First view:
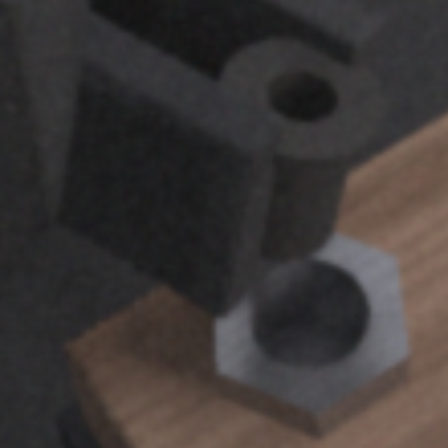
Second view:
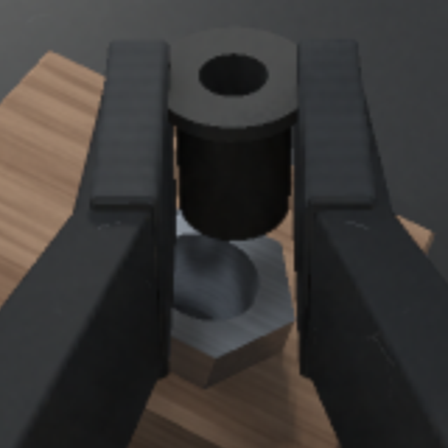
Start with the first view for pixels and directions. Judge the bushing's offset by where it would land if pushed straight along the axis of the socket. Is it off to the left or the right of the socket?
left
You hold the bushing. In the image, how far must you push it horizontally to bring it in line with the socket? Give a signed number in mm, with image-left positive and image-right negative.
-2.8 mm
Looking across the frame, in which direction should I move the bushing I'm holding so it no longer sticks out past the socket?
To the right.
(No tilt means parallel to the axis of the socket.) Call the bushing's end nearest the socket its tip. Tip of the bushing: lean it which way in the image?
Right
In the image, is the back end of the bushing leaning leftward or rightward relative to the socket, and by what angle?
Rightward, 10.7°
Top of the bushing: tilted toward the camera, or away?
Away
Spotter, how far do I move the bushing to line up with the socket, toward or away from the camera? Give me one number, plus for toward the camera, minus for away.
+2.5 mm
